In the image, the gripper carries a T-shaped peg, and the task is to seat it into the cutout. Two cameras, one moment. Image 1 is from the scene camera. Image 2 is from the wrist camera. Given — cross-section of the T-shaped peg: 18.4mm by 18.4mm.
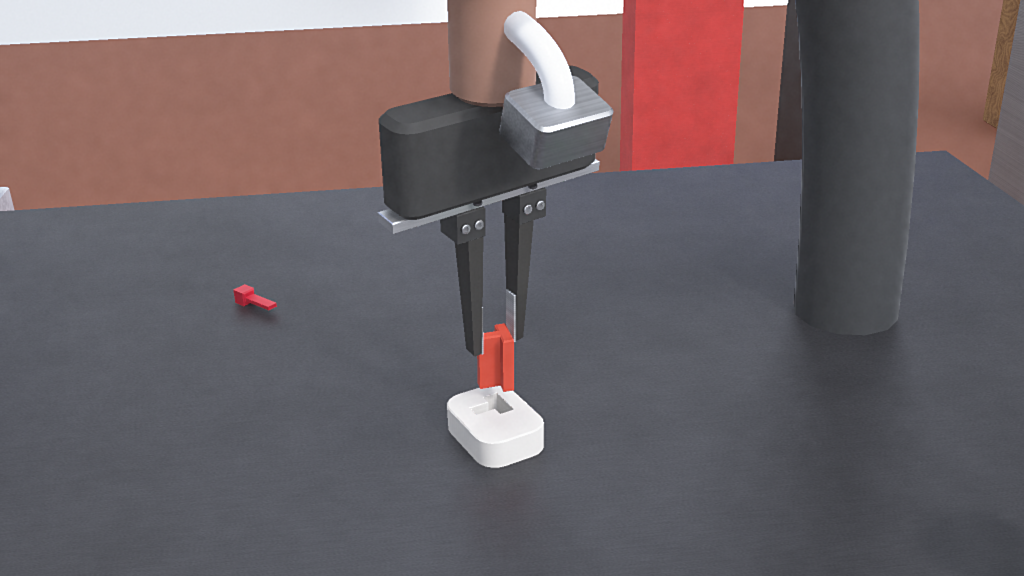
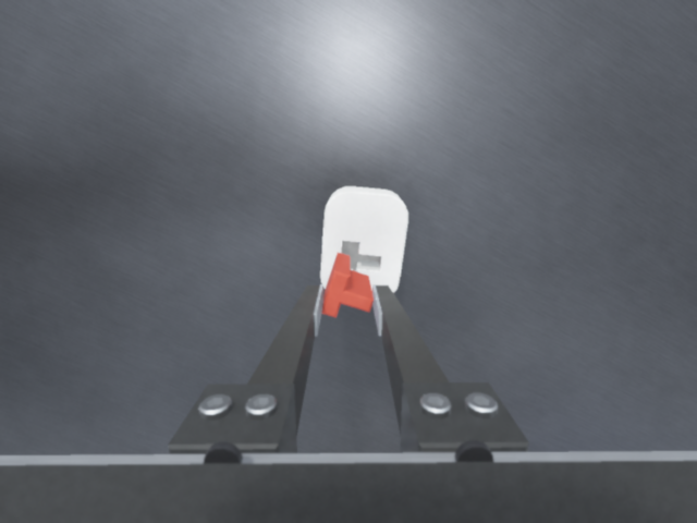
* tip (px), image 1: (494, 384)
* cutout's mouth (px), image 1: (489, 405)
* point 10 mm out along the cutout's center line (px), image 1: (488, 391)
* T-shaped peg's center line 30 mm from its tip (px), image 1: (494, 341)
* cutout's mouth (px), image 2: (360, 262)
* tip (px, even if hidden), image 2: (349, 274)
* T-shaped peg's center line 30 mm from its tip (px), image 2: (349, 295)
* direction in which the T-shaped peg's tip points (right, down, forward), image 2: [0.00, -0.24, 0.97]
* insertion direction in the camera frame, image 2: [0.03, -0.33, 0.94]
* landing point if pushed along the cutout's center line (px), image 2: (349, 266)
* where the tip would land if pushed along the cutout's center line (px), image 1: (495, 400)
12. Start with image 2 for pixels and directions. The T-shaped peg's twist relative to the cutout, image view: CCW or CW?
CW
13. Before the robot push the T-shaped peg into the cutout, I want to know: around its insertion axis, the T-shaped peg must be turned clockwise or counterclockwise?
Counterclockwise
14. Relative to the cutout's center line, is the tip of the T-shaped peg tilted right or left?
left
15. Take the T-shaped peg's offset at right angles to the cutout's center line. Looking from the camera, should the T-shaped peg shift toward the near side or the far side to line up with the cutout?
Near side
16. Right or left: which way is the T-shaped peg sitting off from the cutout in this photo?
left
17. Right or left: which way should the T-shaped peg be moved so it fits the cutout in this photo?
right
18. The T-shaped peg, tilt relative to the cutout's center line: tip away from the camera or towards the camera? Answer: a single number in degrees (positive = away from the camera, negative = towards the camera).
5
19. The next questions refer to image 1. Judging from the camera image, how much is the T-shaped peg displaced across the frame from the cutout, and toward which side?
3.4 mm toward the right
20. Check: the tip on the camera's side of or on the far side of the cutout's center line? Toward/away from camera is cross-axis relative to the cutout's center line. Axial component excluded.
far side
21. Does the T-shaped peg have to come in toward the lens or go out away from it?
in
